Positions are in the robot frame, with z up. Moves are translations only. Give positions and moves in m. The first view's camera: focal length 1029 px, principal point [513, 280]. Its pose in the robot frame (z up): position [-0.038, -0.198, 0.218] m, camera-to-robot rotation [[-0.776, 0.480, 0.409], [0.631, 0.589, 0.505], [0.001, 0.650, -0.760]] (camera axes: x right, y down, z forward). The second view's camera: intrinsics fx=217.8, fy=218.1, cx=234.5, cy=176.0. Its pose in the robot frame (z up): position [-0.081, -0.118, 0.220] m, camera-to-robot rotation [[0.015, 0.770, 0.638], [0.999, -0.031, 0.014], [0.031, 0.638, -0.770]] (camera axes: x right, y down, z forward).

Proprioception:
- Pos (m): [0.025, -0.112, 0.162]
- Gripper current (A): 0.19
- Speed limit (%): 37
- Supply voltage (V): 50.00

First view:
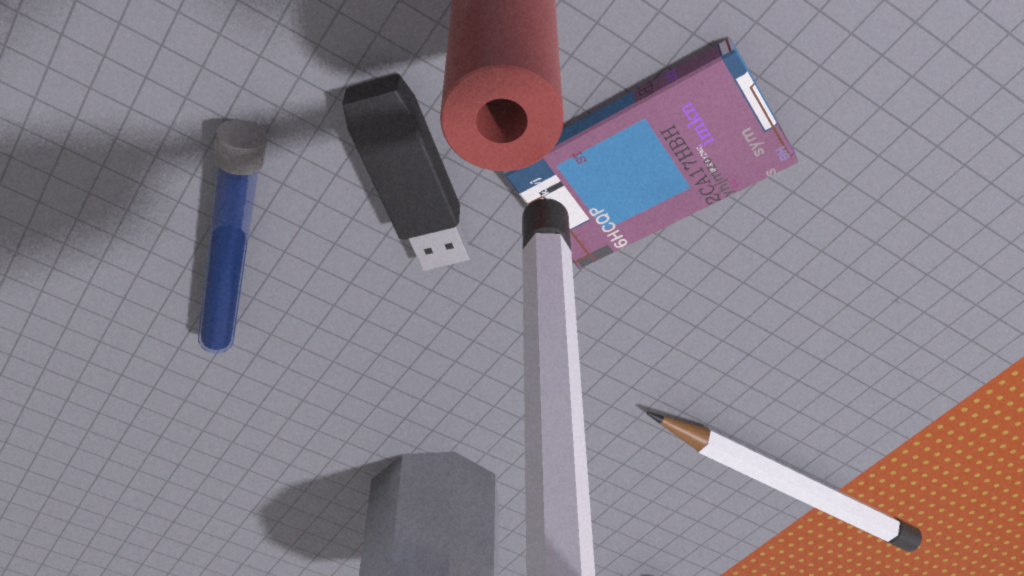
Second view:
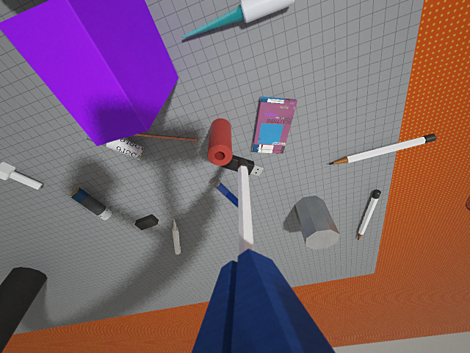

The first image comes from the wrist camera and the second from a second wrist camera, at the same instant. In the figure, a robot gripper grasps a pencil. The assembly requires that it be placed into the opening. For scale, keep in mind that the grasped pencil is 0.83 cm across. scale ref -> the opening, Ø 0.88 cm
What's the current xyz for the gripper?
[0.025, -0.112, 0.162]

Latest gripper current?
0.19 A

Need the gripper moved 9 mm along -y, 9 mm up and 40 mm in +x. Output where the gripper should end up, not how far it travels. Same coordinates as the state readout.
[0.065, -0.121, 0.171]

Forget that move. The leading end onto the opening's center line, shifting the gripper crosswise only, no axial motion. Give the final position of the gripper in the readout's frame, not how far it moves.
[0.020, -0.131, 0.162]
